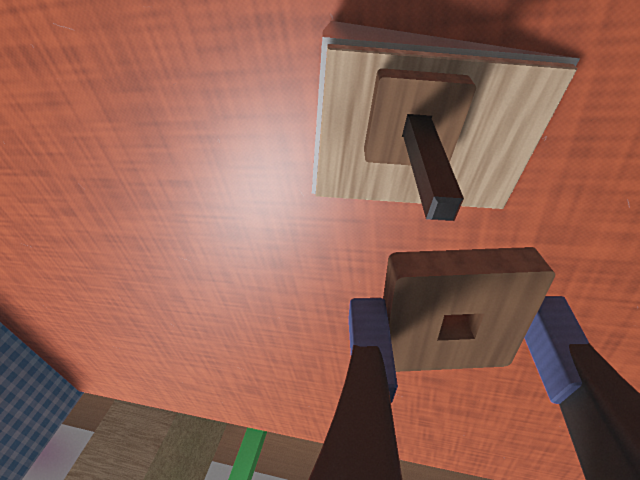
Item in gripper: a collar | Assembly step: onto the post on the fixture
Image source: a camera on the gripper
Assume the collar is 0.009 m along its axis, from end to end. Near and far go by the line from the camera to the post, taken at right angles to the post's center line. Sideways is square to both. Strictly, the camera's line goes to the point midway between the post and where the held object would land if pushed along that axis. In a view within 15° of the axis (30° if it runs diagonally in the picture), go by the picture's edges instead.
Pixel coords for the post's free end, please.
(445, 211)
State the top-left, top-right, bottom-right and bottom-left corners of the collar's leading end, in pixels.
(388, 251), (538, 245), (496, 340), (376, 345)
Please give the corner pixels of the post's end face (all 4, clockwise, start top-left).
(437, 202), (459, 204), (452, 220), (431, 219)
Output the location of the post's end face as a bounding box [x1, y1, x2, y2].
[431, 202, 459, 220]
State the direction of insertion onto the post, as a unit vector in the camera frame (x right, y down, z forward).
[0.02, -0.70, 0.71]
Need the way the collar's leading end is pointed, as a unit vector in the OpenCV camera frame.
[-0.05, -0.61, 0.79]
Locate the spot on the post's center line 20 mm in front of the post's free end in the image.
(461, 258)
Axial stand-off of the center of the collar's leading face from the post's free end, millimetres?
27.2 mm
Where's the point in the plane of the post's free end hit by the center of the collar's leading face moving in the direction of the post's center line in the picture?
(430, 234)
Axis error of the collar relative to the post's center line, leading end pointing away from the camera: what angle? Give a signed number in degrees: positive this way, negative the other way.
4
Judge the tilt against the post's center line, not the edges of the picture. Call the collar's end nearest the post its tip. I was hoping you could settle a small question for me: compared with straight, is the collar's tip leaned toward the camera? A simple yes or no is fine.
No
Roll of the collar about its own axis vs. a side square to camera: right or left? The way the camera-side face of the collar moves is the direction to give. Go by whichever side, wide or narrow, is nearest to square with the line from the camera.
Right
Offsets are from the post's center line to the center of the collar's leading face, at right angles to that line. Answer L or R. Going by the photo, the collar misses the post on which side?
L
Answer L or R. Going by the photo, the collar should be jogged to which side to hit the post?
R
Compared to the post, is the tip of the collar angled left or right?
Left.
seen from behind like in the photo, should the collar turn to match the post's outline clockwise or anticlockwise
clockwise
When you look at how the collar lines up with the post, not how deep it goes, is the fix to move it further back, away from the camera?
No
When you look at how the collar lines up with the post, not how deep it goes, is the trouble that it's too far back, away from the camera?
Yes
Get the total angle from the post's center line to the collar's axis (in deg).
7°
